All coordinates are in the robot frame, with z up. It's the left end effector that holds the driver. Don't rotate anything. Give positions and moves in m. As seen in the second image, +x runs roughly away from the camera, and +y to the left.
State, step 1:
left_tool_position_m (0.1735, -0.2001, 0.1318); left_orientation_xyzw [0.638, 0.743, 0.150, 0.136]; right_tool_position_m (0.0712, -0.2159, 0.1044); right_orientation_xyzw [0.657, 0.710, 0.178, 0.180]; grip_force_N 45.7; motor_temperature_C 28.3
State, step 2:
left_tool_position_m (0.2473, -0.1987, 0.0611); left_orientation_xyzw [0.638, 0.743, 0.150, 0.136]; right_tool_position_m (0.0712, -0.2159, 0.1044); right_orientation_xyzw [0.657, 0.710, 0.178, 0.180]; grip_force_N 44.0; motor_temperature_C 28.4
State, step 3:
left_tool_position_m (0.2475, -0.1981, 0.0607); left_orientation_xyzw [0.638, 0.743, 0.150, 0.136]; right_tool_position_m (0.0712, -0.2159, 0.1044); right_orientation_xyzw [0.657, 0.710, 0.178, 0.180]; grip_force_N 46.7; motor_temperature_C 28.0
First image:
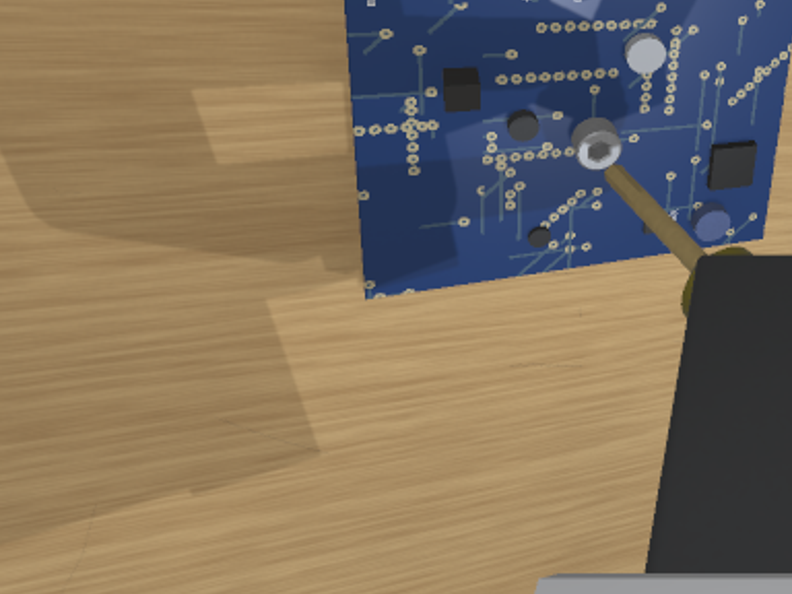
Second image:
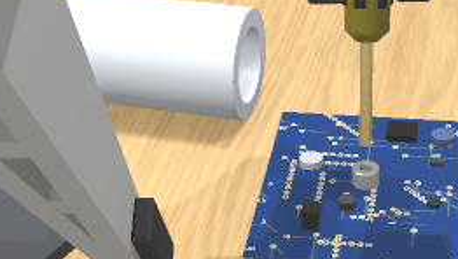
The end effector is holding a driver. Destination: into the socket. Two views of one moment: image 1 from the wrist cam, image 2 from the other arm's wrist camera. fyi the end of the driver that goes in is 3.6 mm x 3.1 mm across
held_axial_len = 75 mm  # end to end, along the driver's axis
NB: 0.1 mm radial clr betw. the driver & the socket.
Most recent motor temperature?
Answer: 28.0 C

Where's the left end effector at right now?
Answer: (0.2475, -0.1981, 0.0607)

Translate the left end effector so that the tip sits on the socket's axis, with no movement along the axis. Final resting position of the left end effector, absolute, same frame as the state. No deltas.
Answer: (0.2467, -0.1983, 0.0607)
